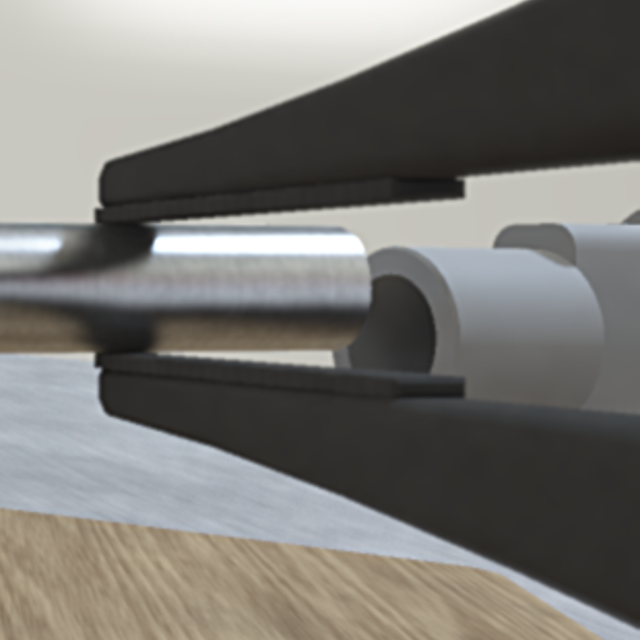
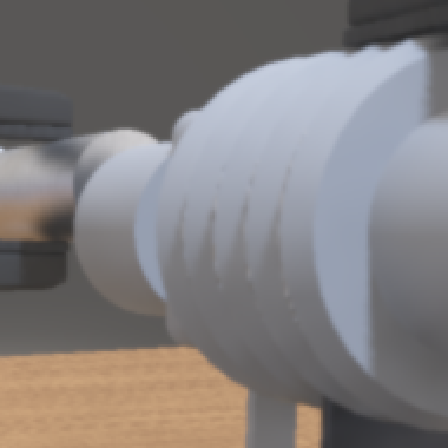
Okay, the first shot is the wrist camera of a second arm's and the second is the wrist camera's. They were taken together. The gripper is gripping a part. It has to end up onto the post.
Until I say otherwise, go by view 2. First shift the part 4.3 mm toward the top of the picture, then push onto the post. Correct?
Not yet. Tilt the part's rear end 2° nearer to the camera, pivoting on its leading end. Then make that move, and slide it straight on.
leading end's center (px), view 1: (389, 338)
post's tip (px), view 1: (330, 288)
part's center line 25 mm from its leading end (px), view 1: (628, 339)
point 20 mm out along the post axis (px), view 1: (534, 288)
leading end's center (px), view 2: (152, 229)
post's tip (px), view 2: (125, 185)
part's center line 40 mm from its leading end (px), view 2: (371, 231)
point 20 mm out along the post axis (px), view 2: (206, 177)
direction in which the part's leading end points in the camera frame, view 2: [-0.24, -0.04, 0.97]
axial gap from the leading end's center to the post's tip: 6.1 mm
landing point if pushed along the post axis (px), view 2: (129, 230)
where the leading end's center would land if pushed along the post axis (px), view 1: (326, 339)
